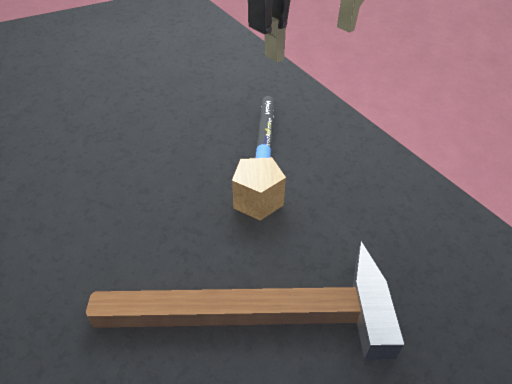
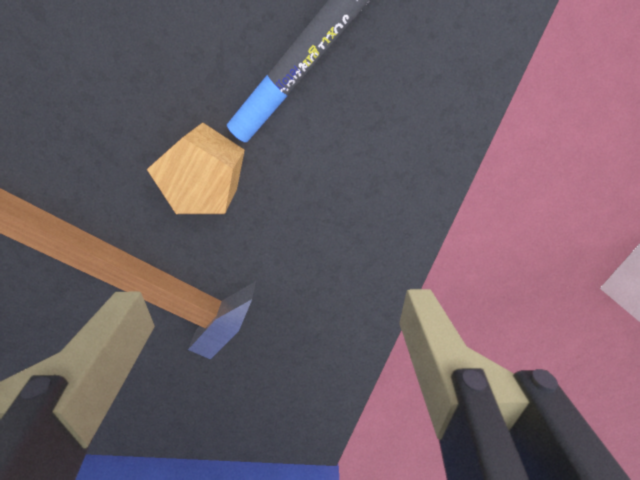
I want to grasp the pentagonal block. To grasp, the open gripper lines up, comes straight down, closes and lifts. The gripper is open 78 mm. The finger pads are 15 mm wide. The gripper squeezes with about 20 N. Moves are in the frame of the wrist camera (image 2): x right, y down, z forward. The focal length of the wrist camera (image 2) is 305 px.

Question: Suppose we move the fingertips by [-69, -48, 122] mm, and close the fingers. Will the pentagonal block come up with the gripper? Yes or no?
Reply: Yes

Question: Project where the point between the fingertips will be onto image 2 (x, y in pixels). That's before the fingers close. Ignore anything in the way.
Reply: [204, 202]

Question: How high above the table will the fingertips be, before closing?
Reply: 20 mm

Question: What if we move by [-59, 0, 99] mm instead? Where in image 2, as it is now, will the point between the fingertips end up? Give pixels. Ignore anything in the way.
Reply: [206, 273]

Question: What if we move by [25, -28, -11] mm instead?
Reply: [364, 214]

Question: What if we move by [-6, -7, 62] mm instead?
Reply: [282, 268]

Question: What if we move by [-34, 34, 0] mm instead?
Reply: [167, 420]

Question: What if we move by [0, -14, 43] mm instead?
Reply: [290, 256]

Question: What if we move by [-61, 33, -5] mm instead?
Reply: [66, 425]
